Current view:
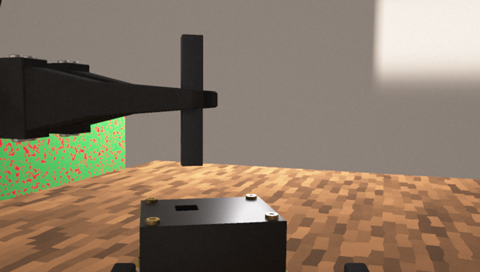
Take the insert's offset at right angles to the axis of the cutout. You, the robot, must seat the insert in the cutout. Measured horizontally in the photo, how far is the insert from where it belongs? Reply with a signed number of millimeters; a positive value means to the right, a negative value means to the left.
+2.2 mm

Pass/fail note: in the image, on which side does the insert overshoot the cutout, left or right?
Right

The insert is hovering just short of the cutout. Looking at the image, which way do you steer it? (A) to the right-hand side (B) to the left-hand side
B
